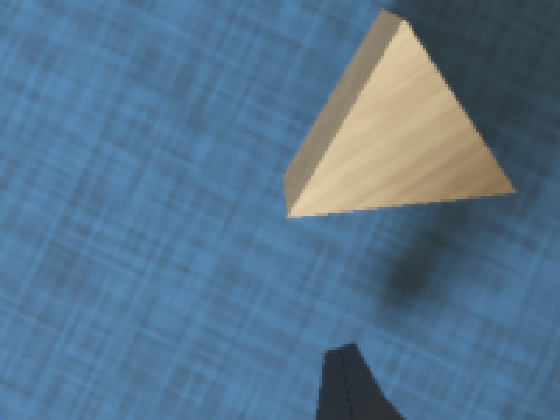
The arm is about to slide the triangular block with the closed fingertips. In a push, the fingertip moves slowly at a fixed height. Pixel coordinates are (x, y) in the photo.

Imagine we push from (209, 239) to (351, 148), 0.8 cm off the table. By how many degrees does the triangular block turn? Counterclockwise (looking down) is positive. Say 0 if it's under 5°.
0
